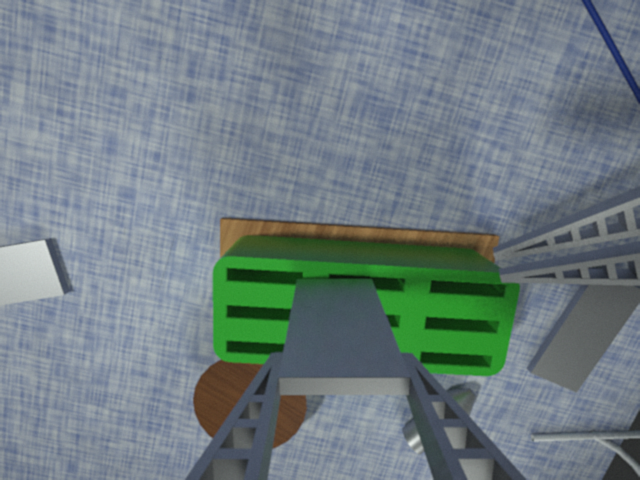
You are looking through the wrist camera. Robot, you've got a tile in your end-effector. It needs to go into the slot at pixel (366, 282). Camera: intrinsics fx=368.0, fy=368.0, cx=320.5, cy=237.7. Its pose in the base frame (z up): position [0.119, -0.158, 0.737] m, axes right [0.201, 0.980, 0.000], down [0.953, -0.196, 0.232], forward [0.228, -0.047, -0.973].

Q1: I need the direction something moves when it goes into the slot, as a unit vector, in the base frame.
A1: [0.00, 0.00, -1.00]

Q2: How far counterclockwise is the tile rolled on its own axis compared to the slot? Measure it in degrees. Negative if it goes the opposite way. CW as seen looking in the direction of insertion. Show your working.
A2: Across its leading end, its midline runs from (297, 284) to (371, 284)
Matched to the slot, that would run from (297, 282) to (371, 286)
So it's rolled about 4° counterclockwise
So: 4

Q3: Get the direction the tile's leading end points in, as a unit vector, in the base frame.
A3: [0.00, 0.00, -1.00]

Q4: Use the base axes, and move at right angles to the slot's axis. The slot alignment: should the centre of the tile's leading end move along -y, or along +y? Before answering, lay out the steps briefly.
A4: Move right ≈ 17.9 mm, along [-0.02, 1.00, 0.00]
Move farther from the camera ≈ 4.1 mm, along [1.00, 0.02, 0.00]
y: 17.9 × 1.0 + 4.1 × 0.02 = 18.0 mm
So: +y

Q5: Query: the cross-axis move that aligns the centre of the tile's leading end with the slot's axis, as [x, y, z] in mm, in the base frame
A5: [3.7, 18.0, 0.0]

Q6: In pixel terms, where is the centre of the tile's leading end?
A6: (334, 284)

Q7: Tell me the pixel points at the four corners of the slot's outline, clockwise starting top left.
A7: (329, 274), (405, 278), (403, 291), (328, 286)

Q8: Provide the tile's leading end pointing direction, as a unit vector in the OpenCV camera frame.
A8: [0.00, -0.23, 0.97]

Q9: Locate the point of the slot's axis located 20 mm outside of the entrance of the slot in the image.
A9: (371, 296)

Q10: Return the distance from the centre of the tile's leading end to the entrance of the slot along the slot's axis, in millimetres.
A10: 2.2 mm

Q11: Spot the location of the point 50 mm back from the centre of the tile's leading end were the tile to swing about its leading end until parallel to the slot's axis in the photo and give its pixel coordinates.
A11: (338, 326)

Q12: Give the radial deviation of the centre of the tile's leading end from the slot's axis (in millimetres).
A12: 18.4 mm
